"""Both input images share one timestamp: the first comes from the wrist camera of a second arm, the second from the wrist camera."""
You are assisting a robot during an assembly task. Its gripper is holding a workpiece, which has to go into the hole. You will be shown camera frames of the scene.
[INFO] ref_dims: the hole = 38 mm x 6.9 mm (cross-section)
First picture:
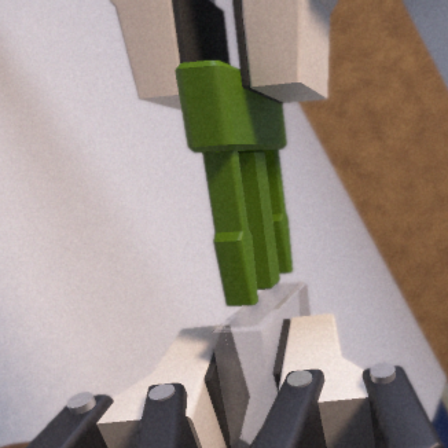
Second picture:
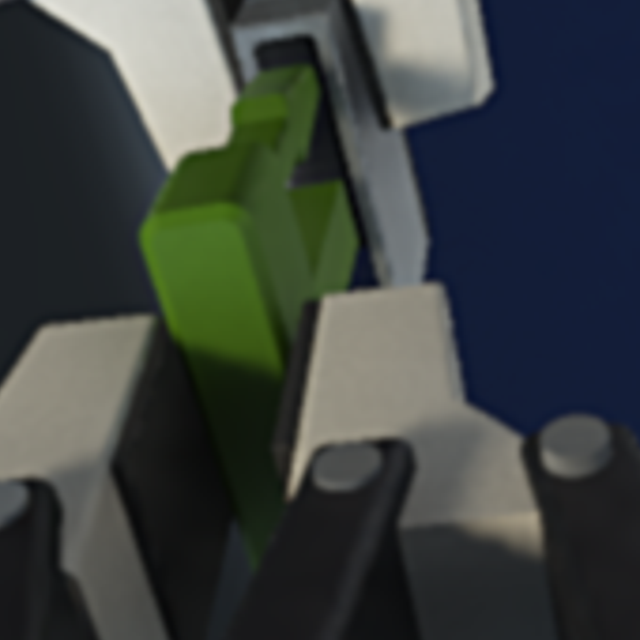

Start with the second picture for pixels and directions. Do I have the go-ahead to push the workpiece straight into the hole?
Yes. It's lined up and straight, so slide it straight in.
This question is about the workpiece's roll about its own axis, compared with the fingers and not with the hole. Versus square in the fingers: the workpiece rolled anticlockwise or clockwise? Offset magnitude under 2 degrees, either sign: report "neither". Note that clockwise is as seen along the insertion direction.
Anticlockwise
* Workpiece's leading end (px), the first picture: (263, 286)
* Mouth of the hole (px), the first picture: (265, 302)
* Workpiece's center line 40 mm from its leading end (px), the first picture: (238, 98)
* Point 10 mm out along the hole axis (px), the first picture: (260, 259)
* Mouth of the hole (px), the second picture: (326, 200)
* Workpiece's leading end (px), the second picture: (322, 214)
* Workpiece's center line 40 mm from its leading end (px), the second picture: (267, 409)
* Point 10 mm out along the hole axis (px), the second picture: (315, 239)
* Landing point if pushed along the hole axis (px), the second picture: (326, 200)
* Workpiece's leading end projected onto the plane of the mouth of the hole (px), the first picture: (265, 302)
